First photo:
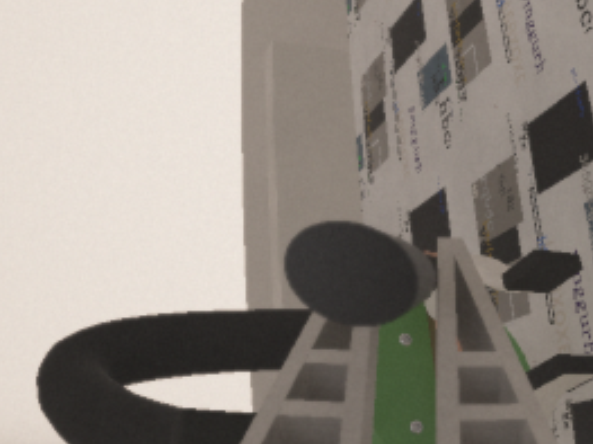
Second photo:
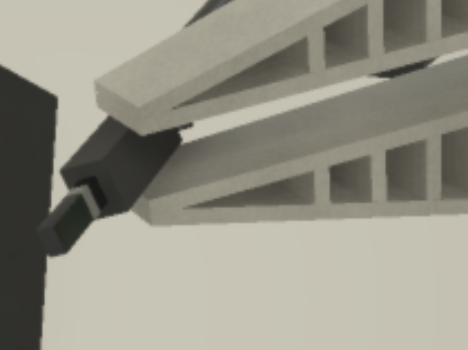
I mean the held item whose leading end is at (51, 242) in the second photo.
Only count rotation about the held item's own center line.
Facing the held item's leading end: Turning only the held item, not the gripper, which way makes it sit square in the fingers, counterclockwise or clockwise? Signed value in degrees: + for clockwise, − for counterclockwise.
18
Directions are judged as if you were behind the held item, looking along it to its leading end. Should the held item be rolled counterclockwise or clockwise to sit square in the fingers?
counterclockwise
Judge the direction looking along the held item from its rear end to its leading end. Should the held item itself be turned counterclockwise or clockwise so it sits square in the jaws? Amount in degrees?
18° counterclockwise
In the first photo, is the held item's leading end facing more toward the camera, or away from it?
away
